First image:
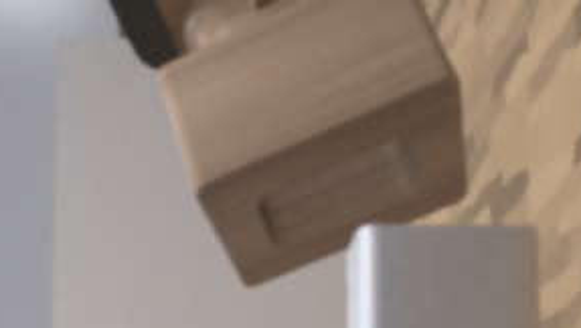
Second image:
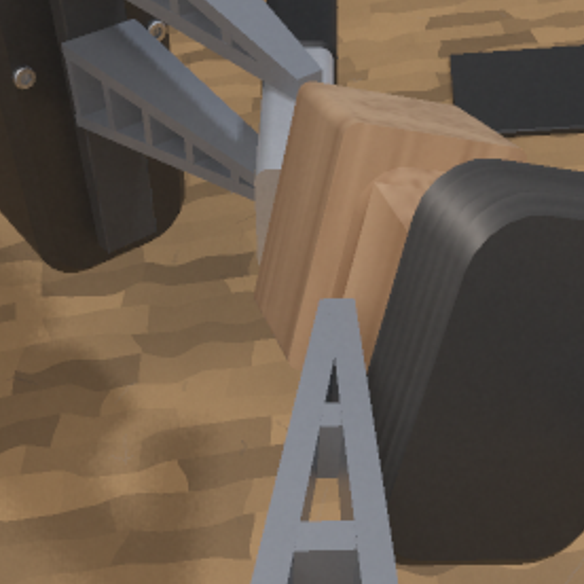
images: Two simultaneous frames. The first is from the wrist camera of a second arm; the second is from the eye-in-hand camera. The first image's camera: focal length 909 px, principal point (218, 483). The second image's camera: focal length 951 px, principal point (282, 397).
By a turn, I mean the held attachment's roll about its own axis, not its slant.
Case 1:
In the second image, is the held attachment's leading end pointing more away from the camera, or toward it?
away

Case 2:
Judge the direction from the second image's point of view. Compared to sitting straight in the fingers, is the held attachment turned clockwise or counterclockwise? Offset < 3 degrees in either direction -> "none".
clockwise
